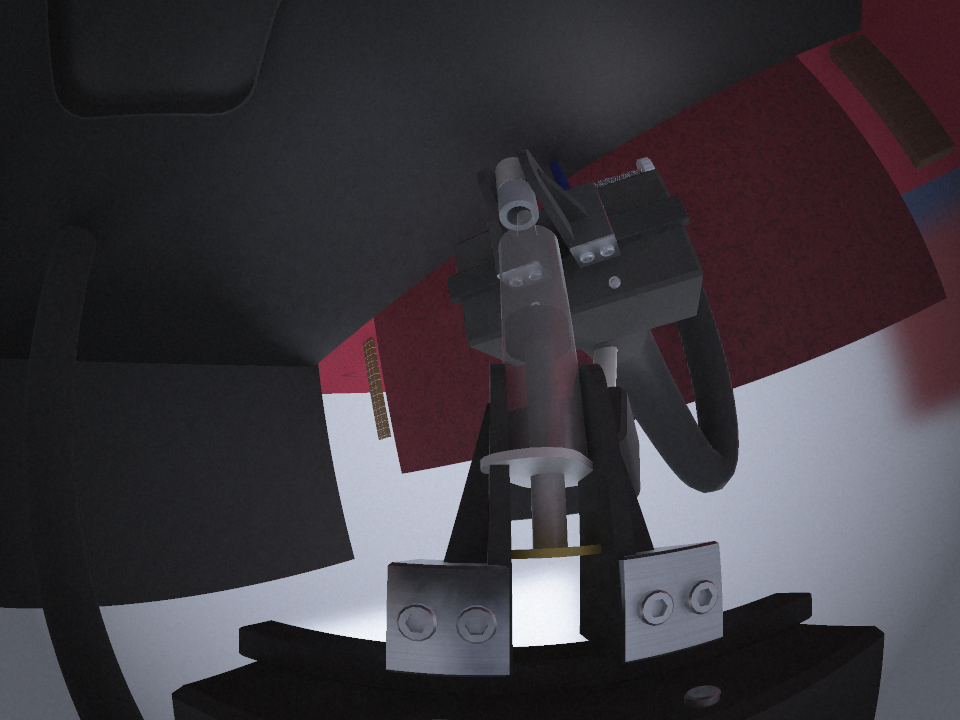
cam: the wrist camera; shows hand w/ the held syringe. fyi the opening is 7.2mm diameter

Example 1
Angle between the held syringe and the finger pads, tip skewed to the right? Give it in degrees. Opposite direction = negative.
0.0

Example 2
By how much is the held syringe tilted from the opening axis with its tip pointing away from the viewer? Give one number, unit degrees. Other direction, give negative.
0.3
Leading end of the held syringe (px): (524, 216)
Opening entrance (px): (519, 215)
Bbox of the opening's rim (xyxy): [506, 206, 531, 225]
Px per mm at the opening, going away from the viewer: 2.7
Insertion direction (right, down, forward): [-0.02, -0.88, 0.48]
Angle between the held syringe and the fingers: 0.0°
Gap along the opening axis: 0 mm
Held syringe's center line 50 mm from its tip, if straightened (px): (546, 375)
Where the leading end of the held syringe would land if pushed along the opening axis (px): (524, 215)
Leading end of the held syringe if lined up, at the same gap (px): (519, 216)
